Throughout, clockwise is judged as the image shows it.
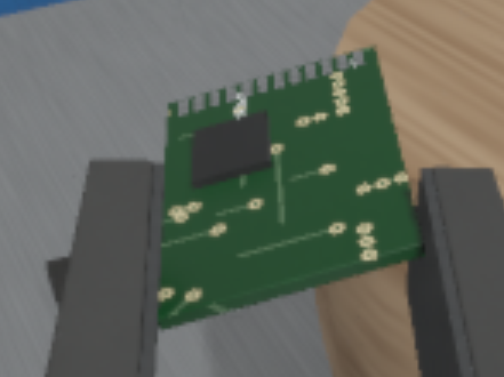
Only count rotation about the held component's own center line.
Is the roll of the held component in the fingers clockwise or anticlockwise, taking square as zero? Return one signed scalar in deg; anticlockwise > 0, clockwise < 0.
19
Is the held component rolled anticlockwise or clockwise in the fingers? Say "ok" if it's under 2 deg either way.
anticlockwise
